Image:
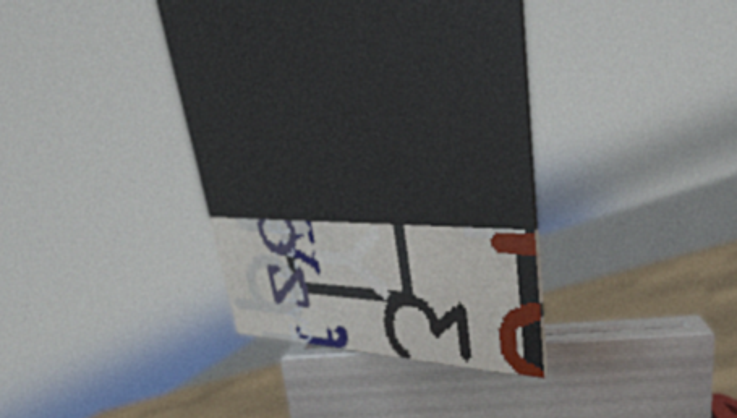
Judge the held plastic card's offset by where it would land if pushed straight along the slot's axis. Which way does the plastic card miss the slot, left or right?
left
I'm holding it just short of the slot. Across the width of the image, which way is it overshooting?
To the left.
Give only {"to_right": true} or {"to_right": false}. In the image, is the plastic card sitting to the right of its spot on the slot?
{"to_right": false}
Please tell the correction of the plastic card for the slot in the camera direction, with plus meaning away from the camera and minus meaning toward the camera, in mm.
+3.2 mm
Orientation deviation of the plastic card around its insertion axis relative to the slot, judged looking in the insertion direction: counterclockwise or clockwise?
clockwise
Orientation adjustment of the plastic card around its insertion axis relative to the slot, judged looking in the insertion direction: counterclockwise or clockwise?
counterclockwise
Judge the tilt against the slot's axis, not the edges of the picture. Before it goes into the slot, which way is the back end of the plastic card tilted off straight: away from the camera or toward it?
The back end is tilted 2° toward the camera.
